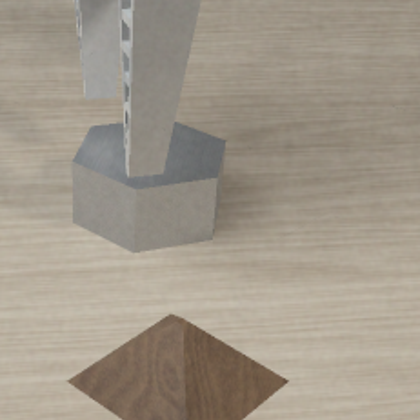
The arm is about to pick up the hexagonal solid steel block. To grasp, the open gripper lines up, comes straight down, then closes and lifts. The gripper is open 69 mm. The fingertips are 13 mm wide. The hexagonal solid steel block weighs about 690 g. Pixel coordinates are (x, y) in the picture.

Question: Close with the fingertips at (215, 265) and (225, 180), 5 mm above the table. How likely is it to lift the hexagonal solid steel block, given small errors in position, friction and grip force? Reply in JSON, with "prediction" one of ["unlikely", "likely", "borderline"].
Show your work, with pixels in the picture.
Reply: Way in: clear.
The fingers overlap it by 25 mm from their tips.
They meet a corner or a slope.
That's too steep for friction to hold.
Answer: {"prediction": "unlikely"}
